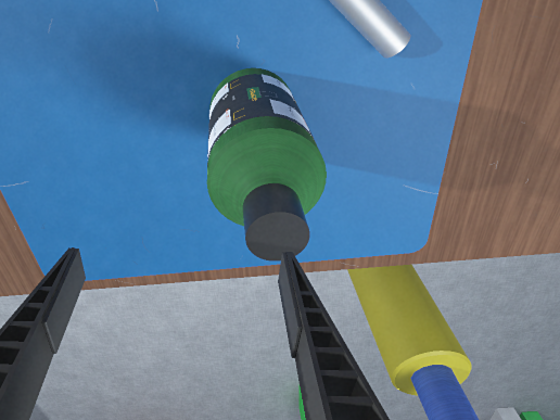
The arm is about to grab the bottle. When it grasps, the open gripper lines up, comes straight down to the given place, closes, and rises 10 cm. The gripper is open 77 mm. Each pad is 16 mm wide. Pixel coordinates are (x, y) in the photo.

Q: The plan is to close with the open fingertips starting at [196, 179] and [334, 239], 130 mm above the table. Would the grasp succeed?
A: Yes
